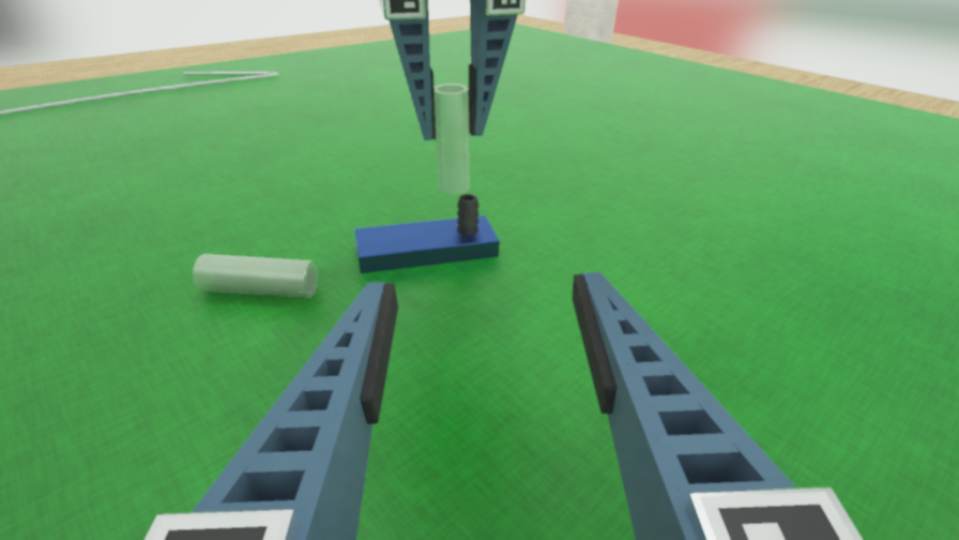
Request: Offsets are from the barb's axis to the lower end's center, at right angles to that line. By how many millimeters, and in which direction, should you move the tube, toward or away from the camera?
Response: 7.7 mm toward the camera
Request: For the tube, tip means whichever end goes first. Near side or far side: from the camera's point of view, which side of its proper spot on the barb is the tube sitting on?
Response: Far side
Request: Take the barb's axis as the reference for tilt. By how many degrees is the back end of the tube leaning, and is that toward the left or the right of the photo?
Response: 2°, toward the left.
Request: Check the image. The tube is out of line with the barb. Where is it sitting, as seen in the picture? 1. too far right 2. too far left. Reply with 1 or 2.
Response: 2
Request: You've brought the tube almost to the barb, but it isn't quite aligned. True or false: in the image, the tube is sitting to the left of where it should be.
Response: True
